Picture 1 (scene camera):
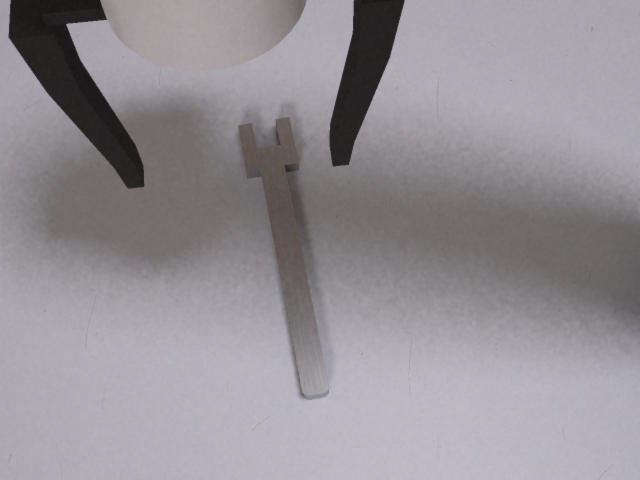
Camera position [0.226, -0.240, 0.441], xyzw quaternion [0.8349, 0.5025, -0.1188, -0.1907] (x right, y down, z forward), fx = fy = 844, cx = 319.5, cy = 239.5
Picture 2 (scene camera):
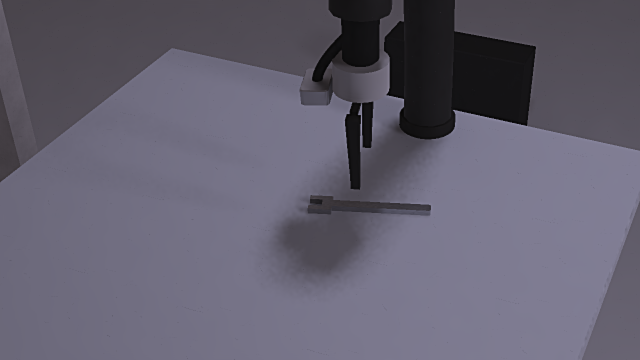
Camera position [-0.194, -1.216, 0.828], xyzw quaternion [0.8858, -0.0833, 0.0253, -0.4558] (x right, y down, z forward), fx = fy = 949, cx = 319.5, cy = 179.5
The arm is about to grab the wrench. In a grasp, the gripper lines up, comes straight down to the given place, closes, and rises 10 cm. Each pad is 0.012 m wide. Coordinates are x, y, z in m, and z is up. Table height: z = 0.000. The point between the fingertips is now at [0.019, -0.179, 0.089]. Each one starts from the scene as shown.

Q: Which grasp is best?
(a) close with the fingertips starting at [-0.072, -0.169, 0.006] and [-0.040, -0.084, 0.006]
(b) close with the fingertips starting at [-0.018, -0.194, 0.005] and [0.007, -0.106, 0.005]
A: (b)
